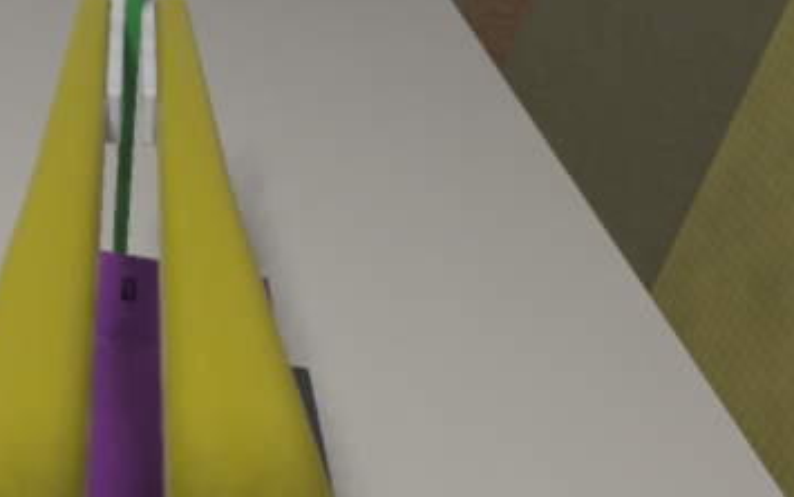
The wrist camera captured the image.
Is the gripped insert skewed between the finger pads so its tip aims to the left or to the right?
Left
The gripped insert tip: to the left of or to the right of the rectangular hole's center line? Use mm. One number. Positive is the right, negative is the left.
-3.7
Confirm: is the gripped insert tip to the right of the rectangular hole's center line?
No
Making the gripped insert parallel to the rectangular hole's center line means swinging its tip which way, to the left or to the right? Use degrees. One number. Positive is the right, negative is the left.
-7
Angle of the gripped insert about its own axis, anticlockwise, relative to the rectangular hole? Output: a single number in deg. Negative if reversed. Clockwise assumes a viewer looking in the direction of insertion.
1
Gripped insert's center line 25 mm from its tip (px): (126,134)
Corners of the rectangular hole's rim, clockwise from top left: (121,275), (136,278), (136,301), (121,299)
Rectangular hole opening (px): (128,288)
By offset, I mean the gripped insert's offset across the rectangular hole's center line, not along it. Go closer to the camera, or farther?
Closer.
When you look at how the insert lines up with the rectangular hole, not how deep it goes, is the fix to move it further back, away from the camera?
No
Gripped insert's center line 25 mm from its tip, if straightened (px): (143,133)
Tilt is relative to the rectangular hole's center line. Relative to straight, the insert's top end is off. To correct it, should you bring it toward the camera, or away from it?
away
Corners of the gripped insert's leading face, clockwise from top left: (113,231), (127,231), (126,255), (112,254)
